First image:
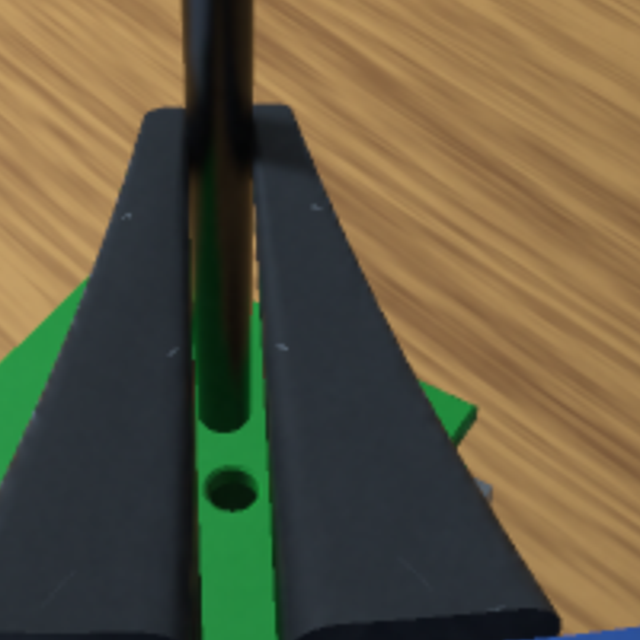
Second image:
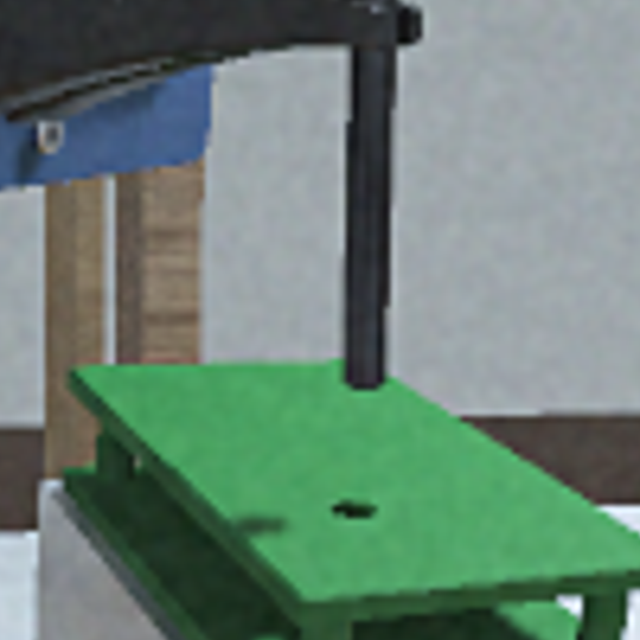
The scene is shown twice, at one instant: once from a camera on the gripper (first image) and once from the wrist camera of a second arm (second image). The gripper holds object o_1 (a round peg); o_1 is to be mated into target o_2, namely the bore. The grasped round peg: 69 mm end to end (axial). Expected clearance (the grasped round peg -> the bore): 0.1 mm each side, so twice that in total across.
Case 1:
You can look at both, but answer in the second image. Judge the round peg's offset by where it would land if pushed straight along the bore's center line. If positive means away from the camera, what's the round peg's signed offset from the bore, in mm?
+0.6 mm
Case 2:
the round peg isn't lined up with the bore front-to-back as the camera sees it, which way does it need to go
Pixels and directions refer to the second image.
forward, toward the camera
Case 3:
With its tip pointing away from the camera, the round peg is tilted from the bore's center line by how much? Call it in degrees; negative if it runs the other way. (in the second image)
-1
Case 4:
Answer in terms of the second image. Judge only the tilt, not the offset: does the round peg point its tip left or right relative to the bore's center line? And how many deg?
right, 4°
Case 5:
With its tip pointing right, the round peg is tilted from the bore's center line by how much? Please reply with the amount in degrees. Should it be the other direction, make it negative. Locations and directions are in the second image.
4
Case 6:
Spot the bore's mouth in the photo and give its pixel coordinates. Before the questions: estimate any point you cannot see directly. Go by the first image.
(232, 488)
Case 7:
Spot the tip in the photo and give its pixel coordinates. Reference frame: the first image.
(224, 413)
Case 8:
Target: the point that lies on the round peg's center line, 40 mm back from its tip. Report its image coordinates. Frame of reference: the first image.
(219, 119)
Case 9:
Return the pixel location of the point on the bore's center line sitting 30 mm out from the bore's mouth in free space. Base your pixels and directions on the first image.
(225, 295)
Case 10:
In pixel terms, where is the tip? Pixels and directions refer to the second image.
(363, 385)
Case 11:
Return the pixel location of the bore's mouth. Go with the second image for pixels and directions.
(351, 508)
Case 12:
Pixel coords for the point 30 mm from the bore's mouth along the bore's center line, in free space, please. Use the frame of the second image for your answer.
(380, 230)
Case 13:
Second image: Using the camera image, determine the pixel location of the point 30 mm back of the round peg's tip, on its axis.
(371, 93)
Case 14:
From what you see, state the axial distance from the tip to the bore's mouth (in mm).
13.5 mm
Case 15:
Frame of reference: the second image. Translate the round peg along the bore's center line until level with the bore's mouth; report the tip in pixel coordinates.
(351, 506)
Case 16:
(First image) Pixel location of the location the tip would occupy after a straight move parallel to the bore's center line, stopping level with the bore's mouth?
(227, 491)
